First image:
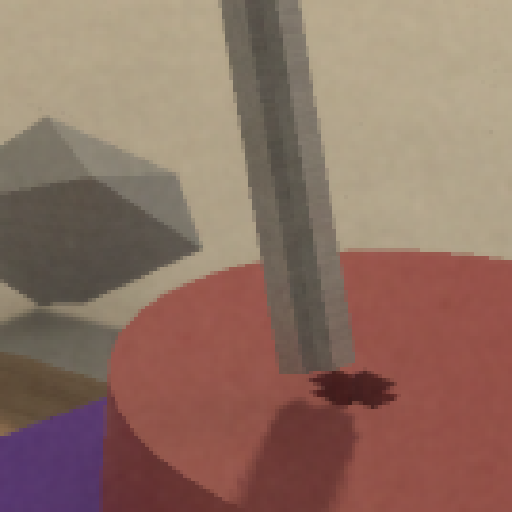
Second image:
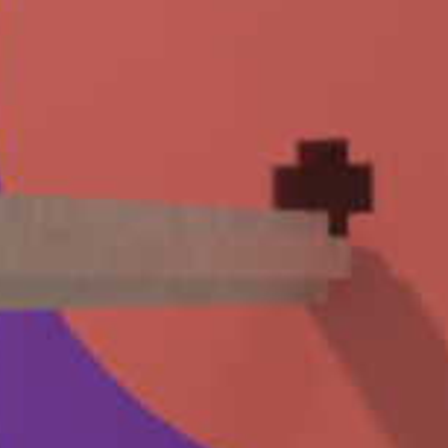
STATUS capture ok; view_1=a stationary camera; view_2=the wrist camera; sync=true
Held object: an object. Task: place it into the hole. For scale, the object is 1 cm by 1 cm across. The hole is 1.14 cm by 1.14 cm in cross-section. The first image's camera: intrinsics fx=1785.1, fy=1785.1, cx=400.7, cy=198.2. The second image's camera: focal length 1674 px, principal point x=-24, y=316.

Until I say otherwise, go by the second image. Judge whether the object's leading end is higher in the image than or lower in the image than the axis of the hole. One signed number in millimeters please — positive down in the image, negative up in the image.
7.7
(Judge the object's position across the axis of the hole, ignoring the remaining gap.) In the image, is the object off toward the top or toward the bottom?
Bottom
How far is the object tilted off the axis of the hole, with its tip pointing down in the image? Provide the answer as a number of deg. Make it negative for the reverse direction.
1.0
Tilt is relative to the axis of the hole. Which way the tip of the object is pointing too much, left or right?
It points too much to the right.
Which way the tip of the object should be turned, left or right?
It should be turned to the left.
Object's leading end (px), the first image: x=317, y=365
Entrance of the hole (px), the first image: x=353, y=388
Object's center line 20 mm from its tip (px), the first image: x=293, y=217
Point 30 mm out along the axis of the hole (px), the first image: x=376, y=179
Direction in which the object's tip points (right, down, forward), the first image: [0.15, 0.98, 0.09]
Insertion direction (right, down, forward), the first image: [-0.11, 0.94, 0.32]
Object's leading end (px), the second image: x=310, y=258
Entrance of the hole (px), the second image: x=322, y=190
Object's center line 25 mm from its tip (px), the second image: x=184, y=255
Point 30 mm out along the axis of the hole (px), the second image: x=271, y=180
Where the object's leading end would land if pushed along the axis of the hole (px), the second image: x=318, y=257
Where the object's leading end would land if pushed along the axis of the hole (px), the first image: x=313, y=402
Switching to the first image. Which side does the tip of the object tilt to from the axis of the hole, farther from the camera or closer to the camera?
Closer
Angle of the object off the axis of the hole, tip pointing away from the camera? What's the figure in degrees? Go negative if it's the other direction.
-13.5
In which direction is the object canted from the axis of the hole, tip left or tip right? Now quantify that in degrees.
14.8° right
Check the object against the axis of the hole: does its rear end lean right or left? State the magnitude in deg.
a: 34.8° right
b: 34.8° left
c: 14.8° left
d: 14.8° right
c
